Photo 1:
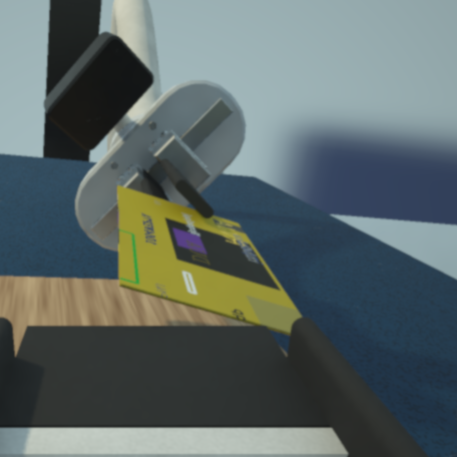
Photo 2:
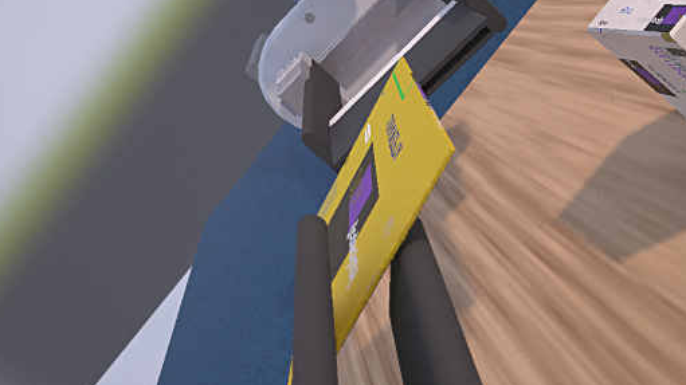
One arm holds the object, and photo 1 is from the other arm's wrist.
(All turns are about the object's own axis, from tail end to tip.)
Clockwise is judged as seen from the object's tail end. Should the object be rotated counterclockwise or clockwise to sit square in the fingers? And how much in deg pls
26 degrees counterclockwise
